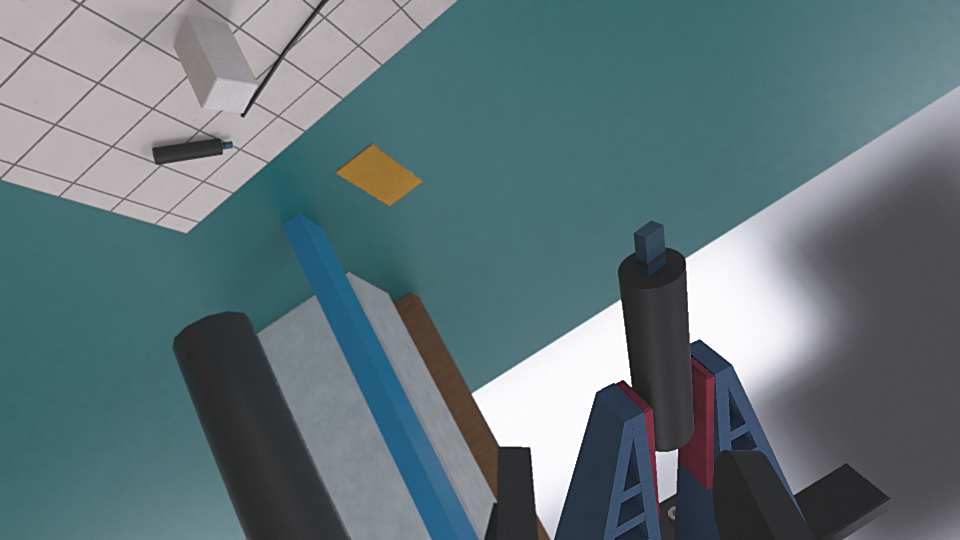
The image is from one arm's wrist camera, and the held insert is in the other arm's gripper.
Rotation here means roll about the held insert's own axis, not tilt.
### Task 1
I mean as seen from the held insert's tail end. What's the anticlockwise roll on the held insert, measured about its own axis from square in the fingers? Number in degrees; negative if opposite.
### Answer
-13.2
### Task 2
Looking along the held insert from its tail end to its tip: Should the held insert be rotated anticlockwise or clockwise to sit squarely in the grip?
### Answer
anticlockwise
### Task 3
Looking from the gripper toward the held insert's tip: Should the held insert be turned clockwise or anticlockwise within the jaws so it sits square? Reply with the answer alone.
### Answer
anticlockwise
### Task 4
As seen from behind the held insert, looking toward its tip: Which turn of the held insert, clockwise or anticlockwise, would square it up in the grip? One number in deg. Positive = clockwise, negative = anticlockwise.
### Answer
-13.2
